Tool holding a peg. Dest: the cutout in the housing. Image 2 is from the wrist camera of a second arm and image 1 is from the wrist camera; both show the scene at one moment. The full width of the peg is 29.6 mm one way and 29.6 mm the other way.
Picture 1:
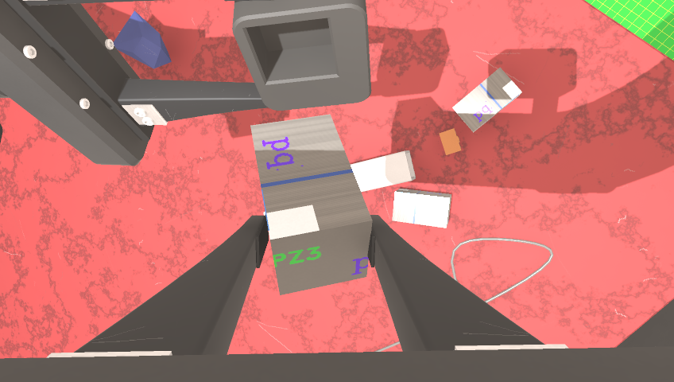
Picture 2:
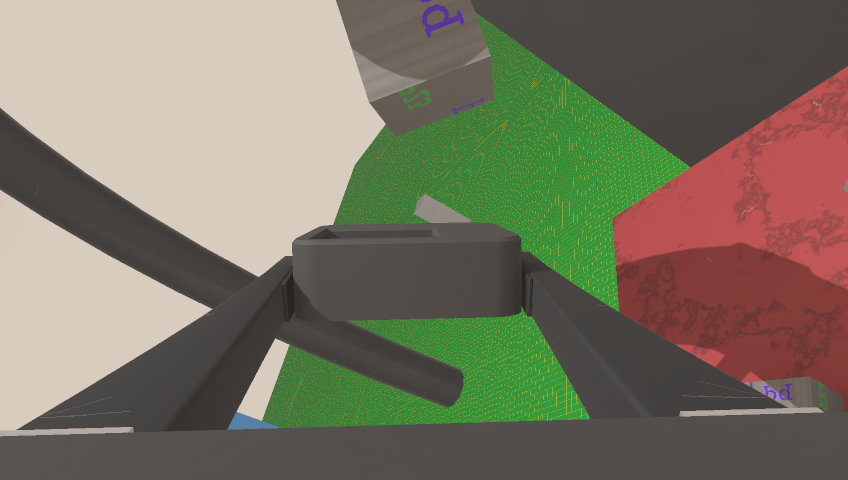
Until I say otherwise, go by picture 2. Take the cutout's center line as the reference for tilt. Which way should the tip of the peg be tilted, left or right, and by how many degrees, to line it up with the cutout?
Left, 17 degrees
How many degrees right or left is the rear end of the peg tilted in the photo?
17° left.
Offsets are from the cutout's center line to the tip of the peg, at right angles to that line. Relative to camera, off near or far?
Near
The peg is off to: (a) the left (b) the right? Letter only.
b
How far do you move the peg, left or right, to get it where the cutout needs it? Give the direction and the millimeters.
16 mm left
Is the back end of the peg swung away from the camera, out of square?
Yes
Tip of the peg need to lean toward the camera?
No
